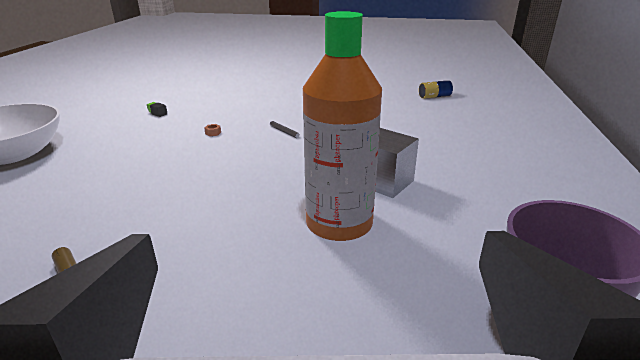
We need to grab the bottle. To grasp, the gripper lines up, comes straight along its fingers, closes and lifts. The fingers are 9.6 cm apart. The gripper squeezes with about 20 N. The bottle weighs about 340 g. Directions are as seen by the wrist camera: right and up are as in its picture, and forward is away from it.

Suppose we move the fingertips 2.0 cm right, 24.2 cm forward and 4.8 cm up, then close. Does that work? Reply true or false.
true

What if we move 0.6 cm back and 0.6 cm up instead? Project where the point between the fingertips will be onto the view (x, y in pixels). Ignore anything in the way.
(318, 232)

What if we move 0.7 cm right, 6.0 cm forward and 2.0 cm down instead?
(336, 273)
